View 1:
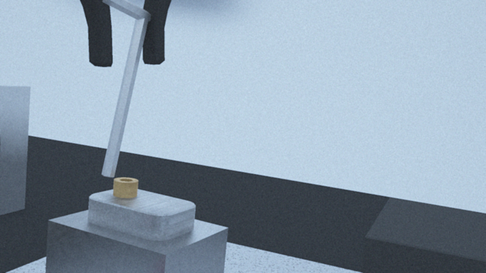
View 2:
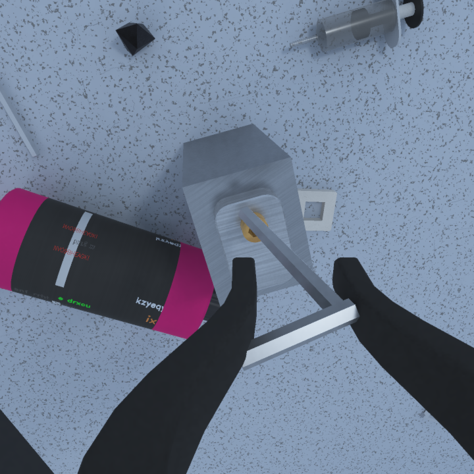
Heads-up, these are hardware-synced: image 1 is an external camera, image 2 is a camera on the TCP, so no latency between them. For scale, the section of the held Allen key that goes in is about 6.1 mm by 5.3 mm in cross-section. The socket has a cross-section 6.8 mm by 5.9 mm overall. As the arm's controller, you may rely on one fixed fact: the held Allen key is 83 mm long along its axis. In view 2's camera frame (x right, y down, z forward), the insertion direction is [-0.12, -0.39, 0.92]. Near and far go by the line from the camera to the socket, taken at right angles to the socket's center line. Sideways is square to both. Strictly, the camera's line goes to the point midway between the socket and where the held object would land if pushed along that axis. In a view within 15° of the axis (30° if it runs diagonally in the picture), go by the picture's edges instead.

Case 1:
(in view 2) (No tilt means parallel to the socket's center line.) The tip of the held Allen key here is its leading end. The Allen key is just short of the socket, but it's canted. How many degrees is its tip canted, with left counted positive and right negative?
+9.5°
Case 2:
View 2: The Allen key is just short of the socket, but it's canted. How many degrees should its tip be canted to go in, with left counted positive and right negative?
-9.5°
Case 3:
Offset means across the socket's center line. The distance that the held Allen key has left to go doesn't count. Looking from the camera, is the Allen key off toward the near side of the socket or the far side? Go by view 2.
Near side
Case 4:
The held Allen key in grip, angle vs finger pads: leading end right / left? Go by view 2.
left
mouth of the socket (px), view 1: (126, 180)
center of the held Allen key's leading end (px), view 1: (107, 176)
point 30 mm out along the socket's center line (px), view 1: (130, 118)
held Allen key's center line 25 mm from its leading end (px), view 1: (118, 125)
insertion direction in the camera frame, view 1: [-0.10, 0.99, 0.12]
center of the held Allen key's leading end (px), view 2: (244, 213)
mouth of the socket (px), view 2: (255, 230)
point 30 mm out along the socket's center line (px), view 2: (268, 260)
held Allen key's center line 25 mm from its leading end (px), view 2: (265, 234)
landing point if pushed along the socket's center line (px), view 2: (244, 212)
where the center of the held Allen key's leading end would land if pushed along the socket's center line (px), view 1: (107, 177)
